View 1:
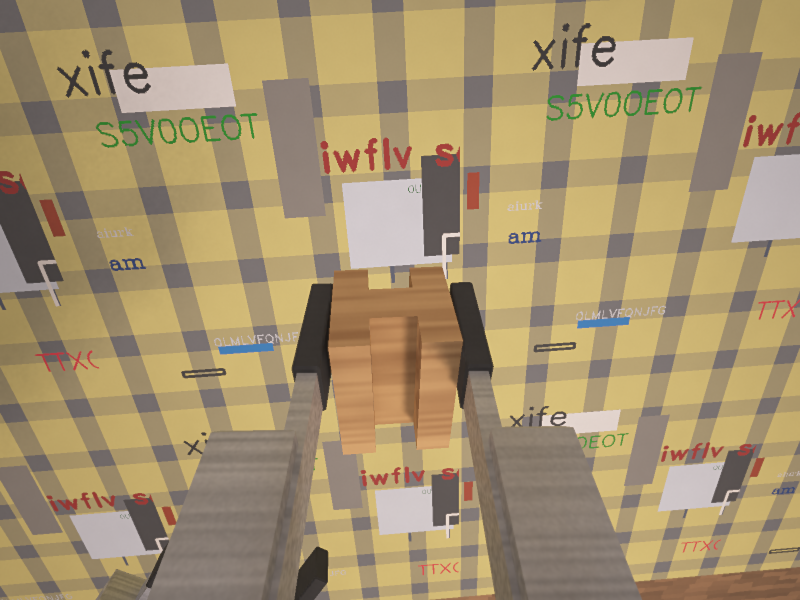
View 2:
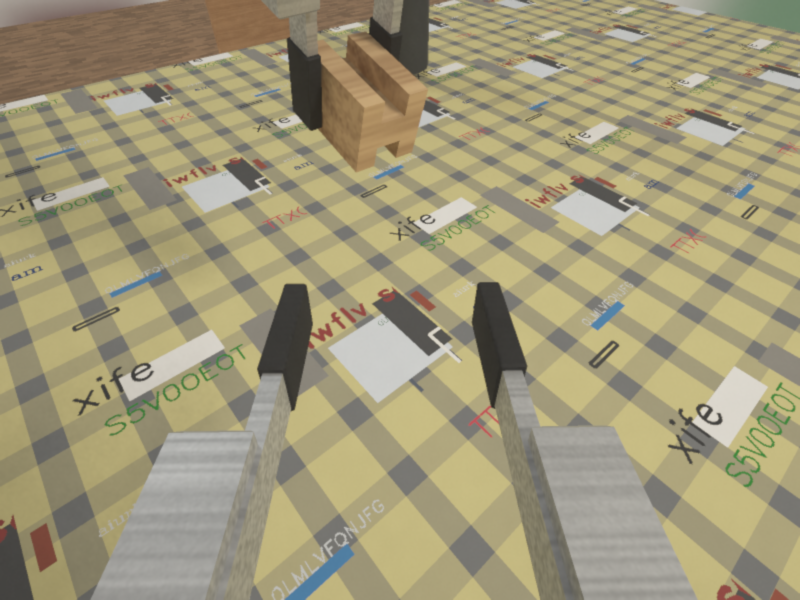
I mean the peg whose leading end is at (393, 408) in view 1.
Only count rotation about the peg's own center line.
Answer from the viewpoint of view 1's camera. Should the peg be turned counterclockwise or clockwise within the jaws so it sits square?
Clockwise
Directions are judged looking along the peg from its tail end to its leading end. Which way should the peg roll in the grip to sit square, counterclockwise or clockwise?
Clockwise
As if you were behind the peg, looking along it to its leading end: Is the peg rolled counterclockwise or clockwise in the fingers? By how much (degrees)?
Counterclockwise, 3.3 deg
